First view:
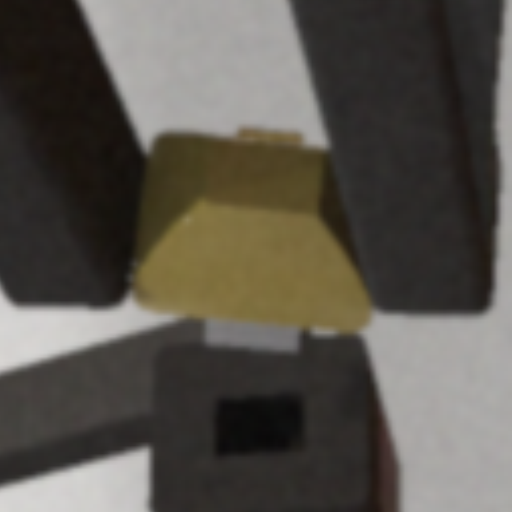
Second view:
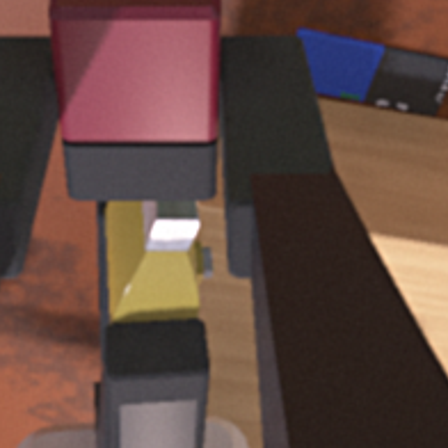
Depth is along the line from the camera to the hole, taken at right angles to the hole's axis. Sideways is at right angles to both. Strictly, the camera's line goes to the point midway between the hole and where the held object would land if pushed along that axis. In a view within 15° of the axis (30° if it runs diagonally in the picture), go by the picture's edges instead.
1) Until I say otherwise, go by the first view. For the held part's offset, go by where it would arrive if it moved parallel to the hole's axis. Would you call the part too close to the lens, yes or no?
No
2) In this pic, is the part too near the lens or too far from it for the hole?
Too far
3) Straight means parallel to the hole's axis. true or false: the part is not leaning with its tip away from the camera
false
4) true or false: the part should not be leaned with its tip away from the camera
true
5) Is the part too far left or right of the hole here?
right
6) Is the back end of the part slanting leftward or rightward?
It slants rightward.
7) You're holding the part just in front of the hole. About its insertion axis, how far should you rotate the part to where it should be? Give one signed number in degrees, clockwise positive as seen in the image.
-5°
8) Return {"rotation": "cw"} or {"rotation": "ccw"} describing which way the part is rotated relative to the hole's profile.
{"rotation": "cw"}
